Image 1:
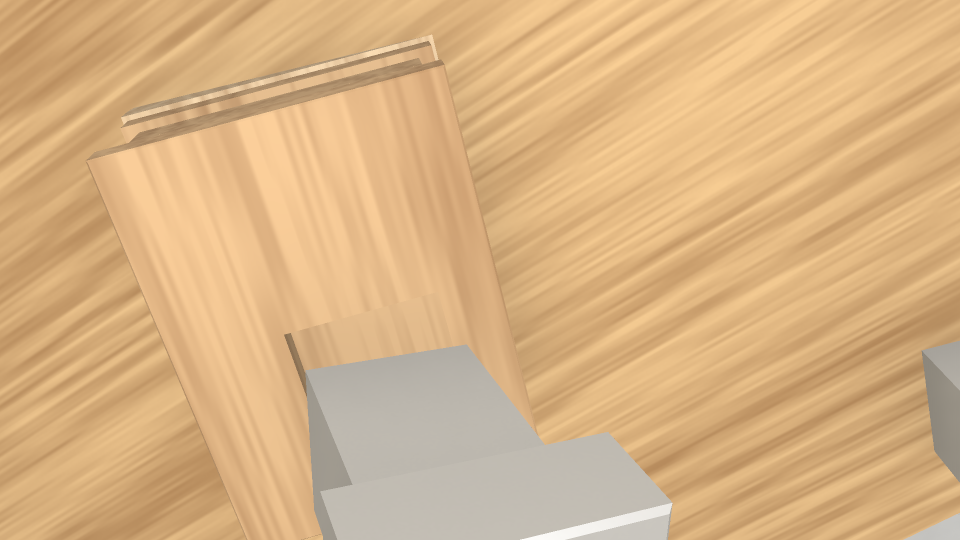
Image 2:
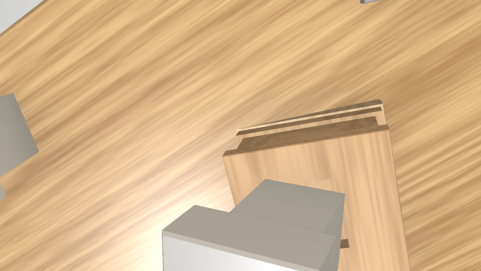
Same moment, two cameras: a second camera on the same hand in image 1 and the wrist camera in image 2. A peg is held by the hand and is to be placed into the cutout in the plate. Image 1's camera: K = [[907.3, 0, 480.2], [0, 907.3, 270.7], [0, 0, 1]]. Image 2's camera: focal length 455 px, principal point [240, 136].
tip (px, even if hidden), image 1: [389, 426]
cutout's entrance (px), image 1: [382, 380]
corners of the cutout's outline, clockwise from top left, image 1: [283, 334], [437, 291], [475, 423], [331, 464]
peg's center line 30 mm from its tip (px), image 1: [433, 511]
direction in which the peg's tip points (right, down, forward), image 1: [-0.36, -0.37, 0.86]
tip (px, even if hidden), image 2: [301, 222]
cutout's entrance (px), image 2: [304, 218]
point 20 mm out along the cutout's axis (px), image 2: [301, 241]
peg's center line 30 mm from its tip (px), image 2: [277, 257]
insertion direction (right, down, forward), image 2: [0.19, -0.31, 0.93]
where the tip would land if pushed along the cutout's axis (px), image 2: [303, 209]
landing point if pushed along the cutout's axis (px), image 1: [386, 397]
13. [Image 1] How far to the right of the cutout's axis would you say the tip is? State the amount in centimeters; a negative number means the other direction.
0.05
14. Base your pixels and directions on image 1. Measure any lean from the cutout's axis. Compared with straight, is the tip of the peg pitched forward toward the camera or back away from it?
The tip is pitched forward toward the camera.
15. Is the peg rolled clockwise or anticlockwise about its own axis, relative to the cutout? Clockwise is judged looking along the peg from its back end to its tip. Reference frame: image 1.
clockwise
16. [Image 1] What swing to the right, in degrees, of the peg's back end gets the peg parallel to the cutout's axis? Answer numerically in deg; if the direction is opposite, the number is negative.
-12.9
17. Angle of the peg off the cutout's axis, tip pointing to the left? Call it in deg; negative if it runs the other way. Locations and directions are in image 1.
12.9
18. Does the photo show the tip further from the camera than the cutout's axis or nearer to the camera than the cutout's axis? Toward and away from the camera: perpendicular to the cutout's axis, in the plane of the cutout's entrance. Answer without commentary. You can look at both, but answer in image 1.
further
